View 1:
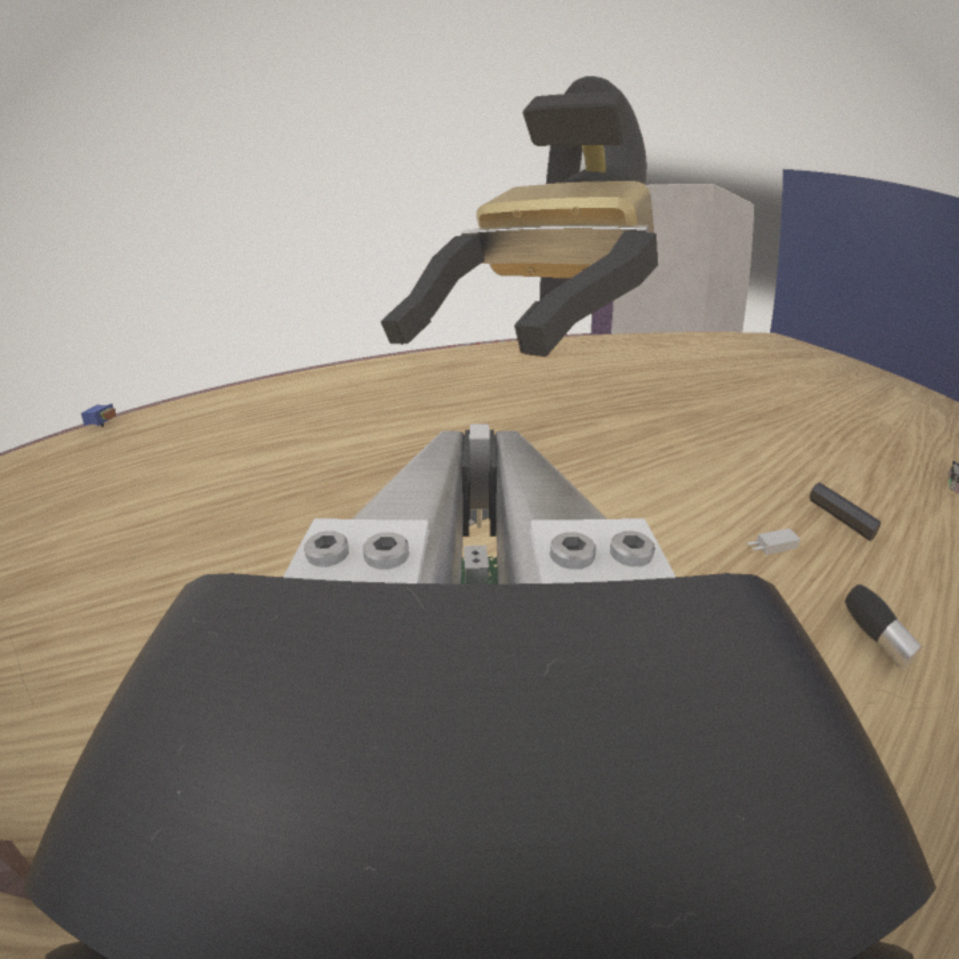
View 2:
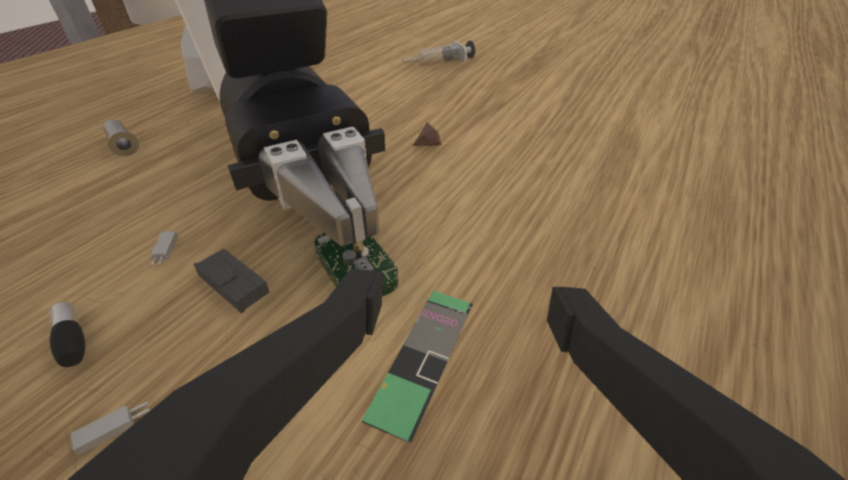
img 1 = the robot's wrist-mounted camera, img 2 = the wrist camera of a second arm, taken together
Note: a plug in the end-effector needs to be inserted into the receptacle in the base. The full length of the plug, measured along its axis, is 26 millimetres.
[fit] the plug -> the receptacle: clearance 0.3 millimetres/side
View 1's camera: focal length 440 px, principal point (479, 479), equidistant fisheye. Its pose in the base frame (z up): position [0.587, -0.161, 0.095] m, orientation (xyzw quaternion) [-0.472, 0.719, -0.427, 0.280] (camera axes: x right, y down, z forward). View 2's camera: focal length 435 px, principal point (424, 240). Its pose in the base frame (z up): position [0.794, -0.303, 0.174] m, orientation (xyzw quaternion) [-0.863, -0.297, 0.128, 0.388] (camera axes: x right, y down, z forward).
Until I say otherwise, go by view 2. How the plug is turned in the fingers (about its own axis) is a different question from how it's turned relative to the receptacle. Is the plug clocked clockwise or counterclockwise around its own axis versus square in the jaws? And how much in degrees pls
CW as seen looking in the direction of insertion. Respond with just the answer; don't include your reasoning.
0.0 deg

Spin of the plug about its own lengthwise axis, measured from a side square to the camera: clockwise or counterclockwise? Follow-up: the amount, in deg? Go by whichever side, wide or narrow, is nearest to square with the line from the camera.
Can't tell exactly from this view: somewhere between 10.0 deg clockwise and 24.0 deg counterclockwise. I'd look again from closer, or from another side.

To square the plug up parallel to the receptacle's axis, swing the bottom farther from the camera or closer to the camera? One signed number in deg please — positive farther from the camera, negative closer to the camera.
1.3

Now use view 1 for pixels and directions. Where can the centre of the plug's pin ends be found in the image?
(479, 522)

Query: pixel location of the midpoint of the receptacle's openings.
(475, 556)

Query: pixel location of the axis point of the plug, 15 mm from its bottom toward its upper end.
(479, 472)

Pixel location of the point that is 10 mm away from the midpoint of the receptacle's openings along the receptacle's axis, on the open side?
(475, 526)

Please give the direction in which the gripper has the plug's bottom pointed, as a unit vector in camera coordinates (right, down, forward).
[0.00, 0.87, 0.50]

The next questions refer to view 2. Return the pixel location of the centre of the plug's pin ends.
(359, 247)

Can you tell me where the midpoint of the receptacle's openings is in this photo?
(363, 264)

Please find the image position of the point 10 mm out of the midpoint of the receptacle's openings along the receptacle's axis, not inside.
(361, 250)

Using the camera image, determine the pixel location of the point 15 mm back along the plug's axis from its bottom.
(355, 222)

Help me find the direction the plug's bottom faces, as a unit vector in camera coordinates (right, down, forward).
[0.01, 0.76, 0.65]

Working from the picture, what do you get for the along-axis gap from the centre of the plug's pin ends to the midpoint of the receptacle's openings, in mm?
11.8

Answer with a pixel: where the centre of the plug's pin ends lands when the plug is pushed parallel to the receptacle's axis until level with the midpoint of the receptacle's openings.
(361, 264)

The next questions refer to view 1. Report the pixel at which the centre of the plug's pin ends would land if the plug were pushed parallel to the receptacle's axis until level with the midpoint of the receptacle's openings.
(479, 558)
